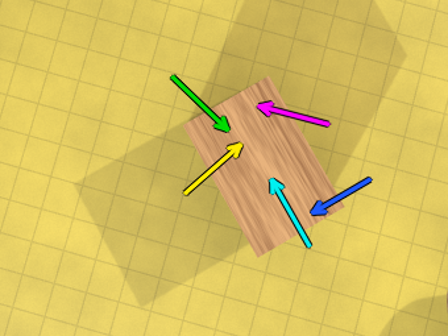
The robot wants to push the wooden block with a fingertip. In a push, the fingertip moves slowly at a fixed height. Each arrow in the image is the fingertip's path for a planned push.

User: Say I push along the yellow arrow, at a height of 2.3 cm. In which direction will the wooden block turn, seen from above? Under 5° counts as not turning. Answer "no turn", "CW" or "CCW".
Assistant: CW
